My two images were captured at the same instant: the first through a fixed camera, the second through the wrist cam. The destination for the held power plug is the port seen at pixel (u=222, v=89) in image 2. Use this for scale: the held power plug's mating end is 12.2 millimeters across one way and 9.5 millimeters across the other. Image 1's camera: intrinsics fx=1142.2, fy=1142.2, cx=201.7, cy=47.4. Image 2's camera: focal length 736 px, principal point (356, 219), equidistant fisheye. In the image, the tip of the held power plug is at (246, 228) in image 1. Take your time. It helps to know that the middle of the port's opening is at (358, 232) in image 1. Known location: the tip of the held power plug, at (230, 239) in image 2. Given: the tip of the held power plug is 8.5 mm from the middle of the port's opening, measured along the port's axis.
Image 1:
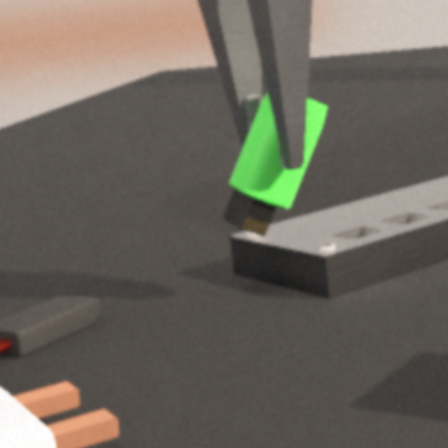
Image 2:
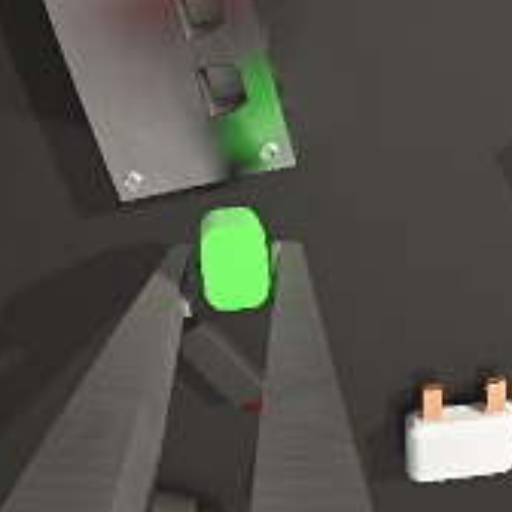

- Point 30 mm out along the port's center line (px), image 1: (348, 137)
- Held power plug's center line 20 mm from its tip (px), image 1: (271, 166)
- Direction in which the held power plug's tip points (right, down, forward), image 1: [-0.37, 0.93, 0.00]
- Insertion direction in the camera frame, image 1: [0.11, 0.99, 0.06]
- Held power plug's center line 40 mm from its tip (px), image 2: (234, 265)
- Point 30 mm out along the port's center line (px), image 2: (208, 148)
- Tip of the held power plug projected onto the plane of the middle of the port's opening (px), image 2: (233, 221)
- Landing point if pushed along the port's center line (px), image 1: (249, 256)
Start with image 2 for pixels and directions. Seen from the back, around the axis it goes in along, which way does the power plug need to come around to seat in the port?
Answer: Counterclockwise
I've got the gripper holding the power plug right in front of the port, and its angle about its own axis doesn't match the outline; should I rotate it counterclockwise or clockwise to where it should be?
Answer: Rotate it 10° counterclockwise.
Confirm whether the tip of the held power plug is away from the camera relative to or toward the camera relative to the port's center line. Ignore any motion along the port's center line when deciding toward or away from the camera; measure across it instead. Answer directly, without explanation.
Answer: Away
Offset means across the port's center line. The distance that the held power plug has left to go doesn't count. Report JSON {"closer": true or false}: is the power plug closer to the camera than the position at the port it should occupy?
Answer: {"closer": false}
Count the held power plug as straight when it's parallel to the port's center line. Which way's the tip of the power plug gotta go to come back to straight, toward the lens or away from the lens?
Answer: Toward
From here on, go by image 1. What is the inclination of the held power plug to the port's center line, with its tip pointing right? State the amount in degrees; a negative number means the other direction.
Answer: -28
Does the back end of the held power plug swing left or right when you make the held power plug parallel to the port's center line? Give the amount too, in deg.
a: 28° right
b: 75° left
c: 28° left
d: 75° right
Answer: c
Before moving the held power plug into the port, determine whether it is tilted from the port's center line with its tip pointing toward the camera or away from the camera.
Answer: Toward
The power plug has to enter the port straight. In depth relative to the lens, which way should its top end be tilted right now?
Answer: Toward the lens
